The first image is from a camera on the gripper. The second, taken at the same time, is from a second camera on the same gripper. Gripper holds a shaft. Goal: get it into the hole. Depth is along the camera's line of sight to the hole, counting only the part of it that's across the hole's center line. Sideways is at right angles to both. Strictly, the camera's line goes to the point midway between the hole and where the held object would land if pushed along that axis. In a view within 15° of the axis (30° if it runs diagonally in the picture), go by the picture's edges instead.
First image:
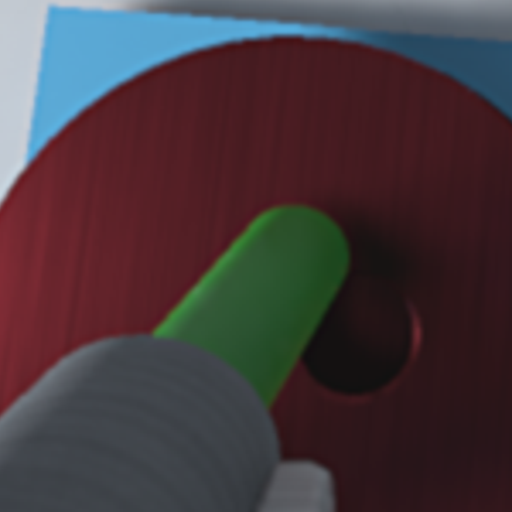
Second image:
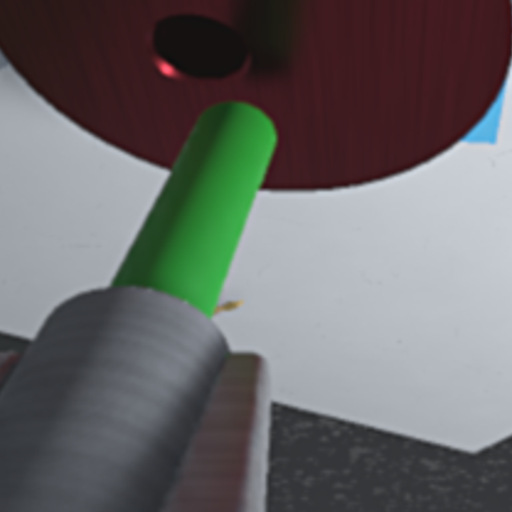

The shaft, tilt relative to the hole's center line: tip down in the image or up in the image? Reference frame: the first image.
Up
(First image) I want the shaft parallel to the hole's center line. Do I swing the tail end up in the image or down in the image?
Up
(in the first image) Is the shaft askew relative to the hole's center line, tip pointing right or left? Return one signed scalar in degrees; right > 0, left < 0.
1
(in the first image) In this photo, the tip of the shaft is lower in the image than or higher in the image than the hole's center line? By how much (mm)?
Higher, 14.4 mm
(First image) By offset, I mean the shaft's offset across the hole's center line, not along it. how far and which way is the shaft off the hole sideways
7.4 mm left
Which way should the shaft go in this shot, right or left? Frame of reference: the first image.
It should go right.
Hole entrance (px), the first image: [354, 336]
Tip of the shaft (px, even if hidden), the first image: [296, 254]
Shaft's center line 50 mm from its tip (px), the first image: [168, 430]
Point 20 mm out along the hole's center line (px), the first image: [324, 364]
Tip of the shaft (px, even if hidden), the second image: [237, 132]
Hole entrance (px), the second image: [198, 51]
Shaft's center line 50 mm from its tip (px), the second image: [150, 325]
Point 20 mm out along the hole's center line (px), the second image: [170, 126]
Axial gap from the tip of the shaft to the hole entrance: 9.6 mm
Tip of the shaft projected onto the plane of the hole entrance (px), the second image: [247, 98]
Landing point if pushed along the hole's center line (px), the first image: [312, 247]
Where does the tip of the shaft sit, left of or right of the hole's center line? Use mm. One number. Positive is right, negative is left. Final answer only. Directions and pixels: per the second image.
12.5
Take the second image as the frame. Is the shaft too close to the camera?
No.
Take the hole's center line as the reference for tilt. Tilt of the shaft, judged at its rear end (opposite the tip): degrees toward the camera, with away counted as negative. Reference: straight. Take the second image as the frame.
14°
